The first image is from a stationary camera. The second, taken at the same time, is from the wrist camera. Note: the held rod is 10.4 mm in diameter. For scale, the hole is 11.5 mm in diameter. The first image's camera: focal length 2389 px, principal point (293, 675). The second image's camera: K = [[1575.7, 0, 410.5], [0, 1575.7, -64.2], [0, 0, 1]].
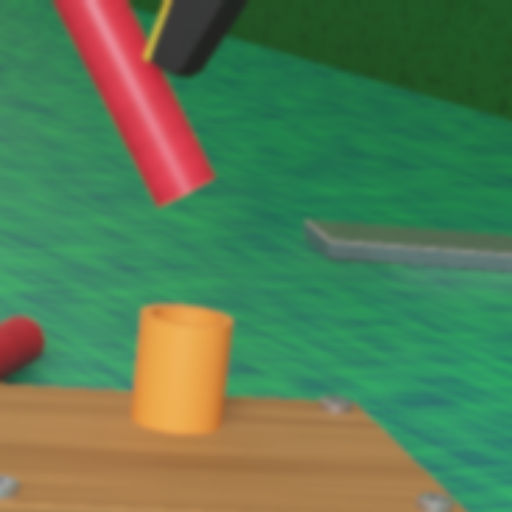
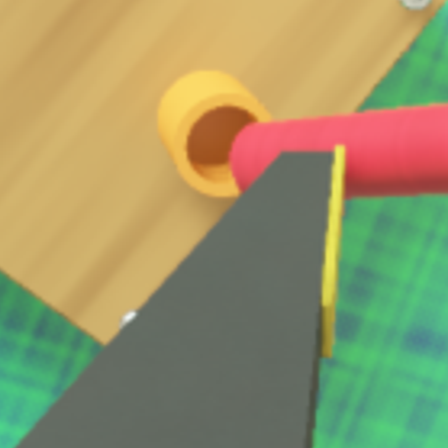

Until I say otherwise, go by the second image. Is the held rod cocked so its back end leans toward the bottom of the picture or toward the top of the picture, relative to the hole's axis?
Up
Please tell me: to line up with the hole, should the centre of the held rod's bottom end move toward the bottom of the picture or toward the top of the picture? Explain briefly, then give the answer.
Tip at (260, 162), hole at (226, 144)
Gap along the axis ≈ 19.9 mm
Pushed straight in, it lands at (233, 129)
Its miss has a component of 14.8 px toward the top of the picture
Scale that way ≈ 6.91 px/mm
Offset = 14.8 / 6.91 = 2.1 mm
So: Down
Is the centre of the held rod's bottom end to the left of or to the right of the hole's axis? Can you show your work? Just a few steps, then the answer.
Tip at (260, 162), hole at (226, 144)
Gap along the axis ≈ 19.9 mm
Pushed straight in, it lands at (233, 129)
Its miss has a component of 7.9 px to the right
Scale that way ≈ 6.99 px/mm
Offset = 7.9 / 6.99 = 1.1 mm
So: Right
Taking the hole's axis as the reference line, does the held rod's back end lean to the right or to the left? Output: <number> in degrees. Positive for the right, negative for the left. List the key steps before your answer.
Tip at (260, 162)
30 mm back along its center line: (432, 150)
If it were straight, that would be at (312, 226)
The difference has a component of 132.7 px to the right
At about 8.44 px/mm, that's 132.7 / 8.44 = 15.7 mm
Its back end leans asin(15.7 / 30) = 32° that way, so its tip points to the left
So: 32
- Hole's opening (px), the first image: (187, 316)
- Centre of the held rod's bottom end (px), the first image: (186, 192)
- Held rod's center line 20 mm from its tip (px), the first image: (127, 75)
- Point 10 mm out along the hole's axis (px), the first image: (193, 254)
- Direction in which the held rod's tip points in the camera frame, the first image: [0.45, 0.87, 0.21]
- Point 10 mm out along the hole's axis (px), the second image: (238, 161)
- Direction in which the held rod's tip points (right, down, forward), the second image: [-0.74, 0.14, 0.66]
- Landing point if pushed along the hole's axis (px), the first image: (173, 316)
